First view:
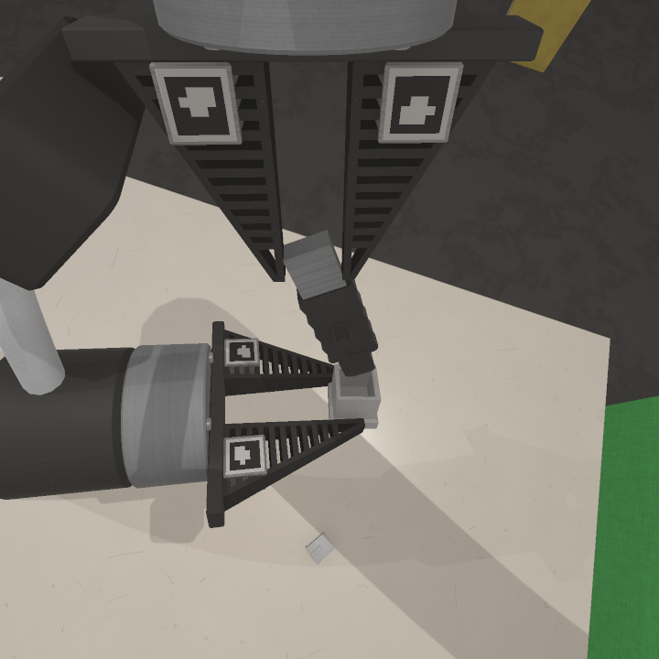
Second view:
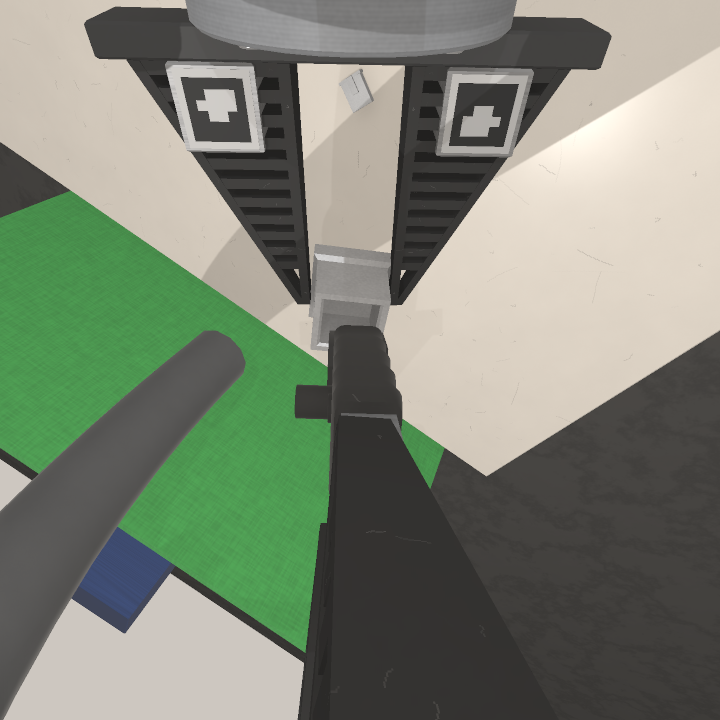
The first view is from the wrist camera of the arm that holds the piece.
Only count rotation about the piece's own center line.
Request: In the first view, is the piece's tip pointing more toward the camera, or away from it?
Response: away

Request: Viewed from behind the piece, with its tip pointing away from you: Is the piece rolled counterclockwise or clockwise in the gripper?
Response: counterclockwise

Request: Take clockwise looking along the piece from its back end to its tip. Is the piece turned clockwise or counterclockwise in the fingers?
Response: counterclockwise

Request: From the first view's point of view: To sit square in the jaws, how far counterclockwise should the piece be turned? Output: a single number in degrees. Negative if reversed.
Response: -5
